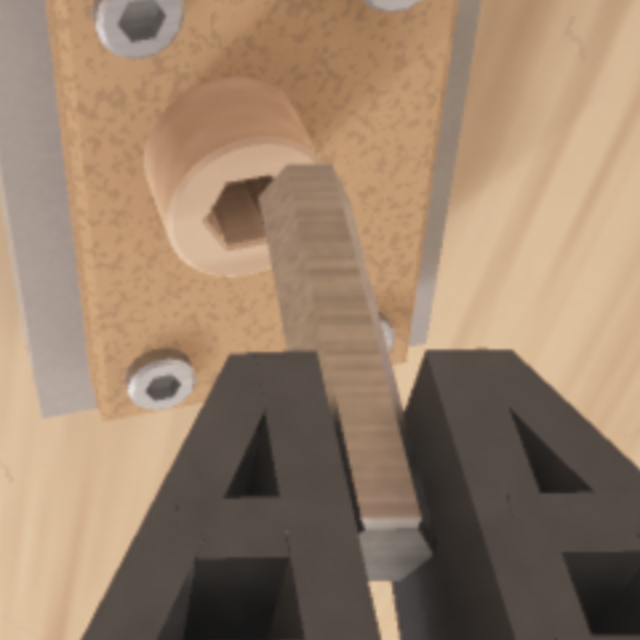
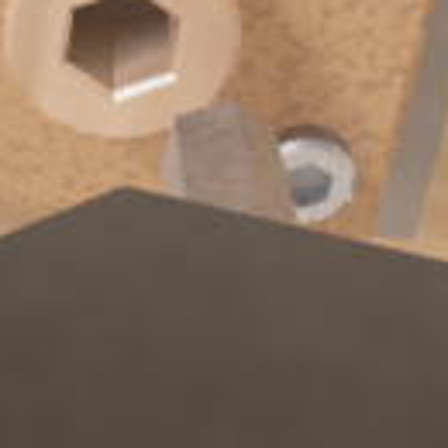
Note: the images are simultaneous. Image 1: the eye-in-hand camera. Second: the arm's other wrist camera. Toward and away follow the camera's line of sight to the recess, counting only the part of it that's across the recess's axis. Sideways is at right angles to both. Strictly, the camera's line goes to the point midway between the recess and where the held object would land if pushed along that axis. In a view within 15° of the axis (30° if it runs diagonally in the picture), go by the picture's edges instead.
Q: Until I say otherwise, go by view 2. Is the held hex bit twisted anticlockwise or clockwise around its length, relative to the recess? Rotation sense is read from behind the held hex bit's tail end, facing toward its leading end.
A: clockwise

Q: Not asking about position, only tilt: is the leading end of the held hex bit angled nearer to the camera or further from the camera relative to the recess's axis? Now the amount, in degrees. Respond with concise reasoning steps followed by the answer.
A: If it were straight, the held hex bit would be seen about 37° from end-on
It's seen about 28° from end-on
Its tail end leans 37 - 28 = 9° nearer to the camera, so its leading end points further from the camera
Answer: further, 9°

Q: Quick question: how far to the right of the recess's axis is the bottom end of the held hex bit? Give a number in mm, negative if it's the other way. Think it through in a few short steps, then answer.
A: Leading end at (217, 150), recess at (123, 44)
Gap along the axis ≈ 5.3 mm
Pushed straight in, it lands at (211, 89)
Its miss has a component of 85.7 px to the right
Scale that way ≈ 19.41 px/mm
Offset = 85.7 / 19.41 = 4.4 mm
Answer: 4.4

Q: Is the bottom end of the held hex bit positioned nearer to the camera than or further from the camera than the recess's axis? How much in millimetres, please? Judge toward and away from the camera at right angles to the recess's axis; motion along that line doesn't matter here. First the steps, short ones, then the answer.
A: View 2: leading end at (217, 150), recess at (123, 44)
View 1: leading end at (303, 193), recess at (250, 213)
Let g be the gap along the axis, d the offset away from view 2's camera, and s the offset to the right in view 2
s ≈ 4.4 mm
In view 2 it looks 5.3 mm out along the axis: 0.54 g + 0.84 d - 0.04 s = 5.3
In view 1 it looks 3.7 mm across the axis (right is positive): 0.99 d + 0.13 s = 3.7
Solving: g = 5.2 mm, d = 3.2 mm
Answer: further, 3.2 mm
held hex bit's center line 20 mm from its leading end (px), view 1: (350, 410)
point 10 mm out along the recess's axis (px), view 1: (289, 301)
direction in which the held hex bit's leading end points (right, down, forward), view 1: [-0.02, -0.77, 0.64]
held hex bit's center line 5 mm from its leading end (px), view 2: (226, 200)
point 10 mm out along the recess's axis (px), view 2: (125, 163)
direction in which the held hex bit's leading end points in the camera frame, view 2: [-0.09, -0.30, 0.95]
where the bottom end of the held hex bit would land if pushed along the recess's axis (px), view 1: (280, 149)
